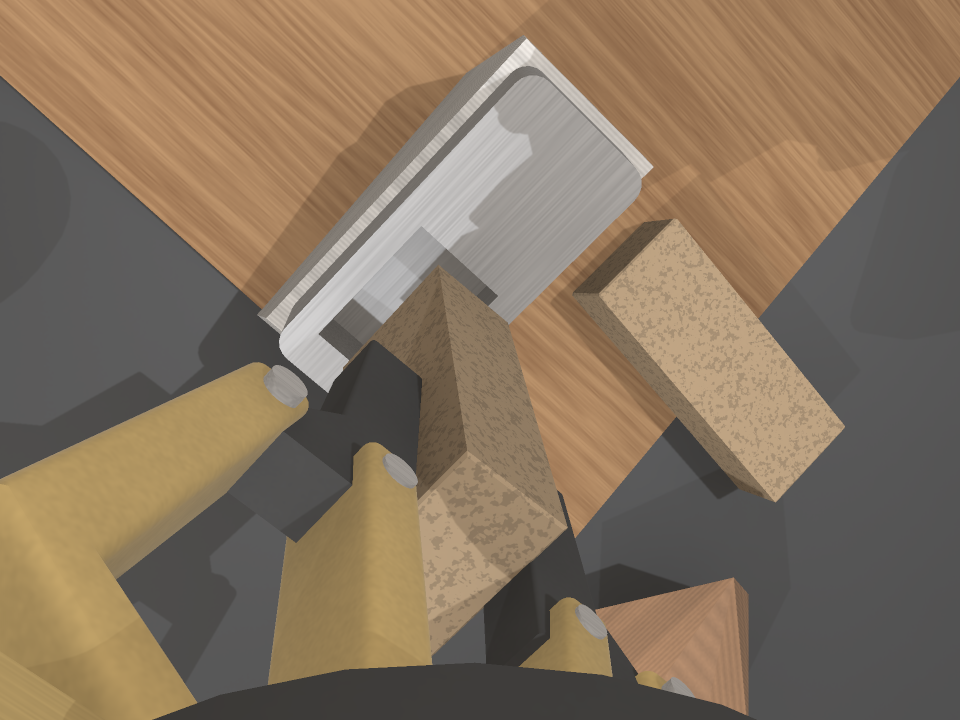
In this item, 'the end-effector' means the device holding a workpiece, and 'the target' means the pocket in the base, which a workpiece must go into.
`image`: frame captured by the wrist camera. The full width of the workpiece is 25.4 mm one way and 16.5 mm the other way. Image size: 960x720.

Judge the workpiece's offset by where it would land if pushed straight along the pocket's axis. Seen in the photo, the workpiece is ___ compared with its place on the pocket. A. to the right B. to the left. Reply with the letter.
A
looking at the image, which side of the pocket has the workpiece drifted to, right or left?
right
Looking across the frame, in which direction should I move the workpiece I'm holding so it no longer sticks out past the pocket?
To the left.
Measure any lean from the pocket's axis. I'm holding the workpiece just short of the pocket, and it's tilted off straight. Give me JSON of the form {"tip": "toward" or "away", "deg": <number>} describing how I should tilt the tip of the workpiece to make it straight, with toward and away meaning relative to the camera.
{"tip": "away", "deg": 2.6}
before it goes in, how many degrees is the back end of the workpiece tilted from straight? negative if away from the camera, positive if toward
-2.6°
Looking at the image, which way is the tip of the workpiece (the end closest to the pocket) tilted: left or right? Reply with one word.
left
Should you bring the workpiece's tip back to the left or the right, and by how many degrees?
The right, 3.8°
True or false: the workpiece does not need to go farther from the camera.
True
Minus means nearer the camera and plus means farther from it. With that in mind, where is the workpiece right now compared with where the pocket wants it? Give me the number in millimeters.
+2.2 mm
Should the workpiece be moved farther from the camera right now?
No
